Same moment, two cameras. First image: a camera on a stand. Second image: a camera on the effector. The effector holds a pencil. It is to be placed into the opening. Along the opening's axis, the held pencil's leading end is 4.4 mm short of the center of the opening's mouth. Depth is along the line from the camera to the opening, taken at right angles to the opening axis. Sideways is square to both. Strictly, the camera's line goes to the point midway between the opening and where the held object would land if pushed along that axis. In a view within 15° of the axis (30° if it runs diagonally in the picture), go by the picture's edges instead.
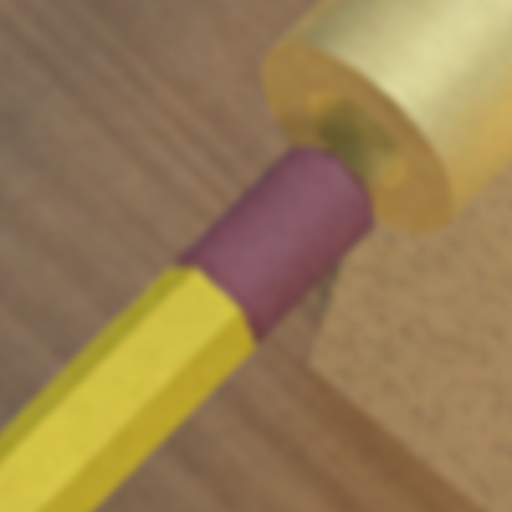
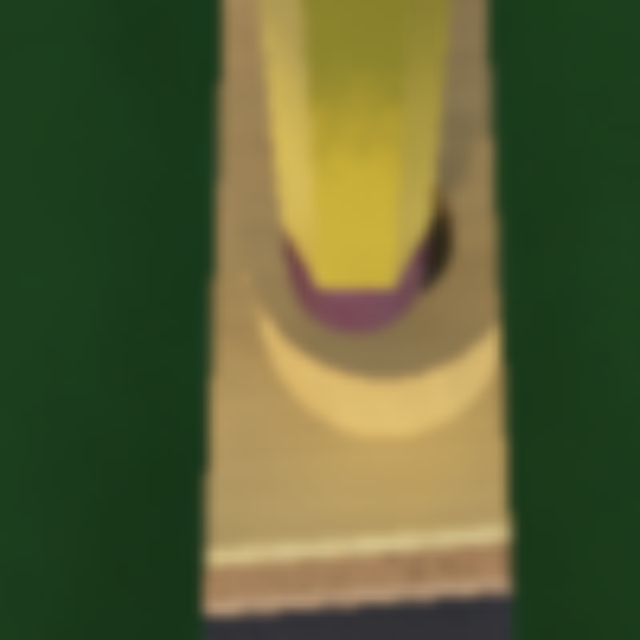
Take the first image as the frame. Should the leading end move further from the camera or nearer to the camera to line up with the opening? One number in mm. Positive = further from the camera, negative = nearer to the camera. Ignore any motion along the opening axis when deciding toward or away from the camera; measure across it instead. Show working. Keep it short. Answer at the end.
Leading end at (340, 180), opening at (356, 138)
Gap along the axis ≈ 4.4 mm
Pushed straight in, it lands at (381, 139)
Its miss has a component of 17.3 px nearer to the camera
Scale that way ≈ 6.28 px/mm
Offset = 17.3 / 6.28 = 2.8 mm
So: 2.8
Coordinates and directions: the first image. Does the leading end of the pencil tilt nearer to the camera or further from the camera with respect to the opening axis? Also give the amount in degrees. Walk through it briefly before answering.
If it were straight, the pencil would be seen about 65° from end-on
It's seen about 68° from end-on
Its rear end leans 68 - 65 = 3° further from the camera, so its leading end points nearer to the camera
So: 3° nearer
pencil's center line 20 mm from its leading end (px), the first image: (145, 372)
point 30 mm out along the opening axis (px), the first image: (72, 421)
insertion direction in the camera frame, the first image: [0.68, -0.64, 0.35]
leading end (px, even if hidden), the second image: (356, 267)
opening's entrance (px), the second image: (383, 233)
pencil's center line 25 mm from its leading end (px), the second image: (356, 179)
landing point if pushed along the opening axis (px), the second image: (357, 277)
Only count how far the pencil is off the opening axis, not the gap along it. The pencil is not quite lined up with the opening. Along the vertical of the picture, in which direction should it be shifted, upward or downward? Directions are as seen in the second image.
Upward
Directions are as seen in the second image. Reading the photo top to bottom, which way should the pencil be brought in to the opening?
Toward the top
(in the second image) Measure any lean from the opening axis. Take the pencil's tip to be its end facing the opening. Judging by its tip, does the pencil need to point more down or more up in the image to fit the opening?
up
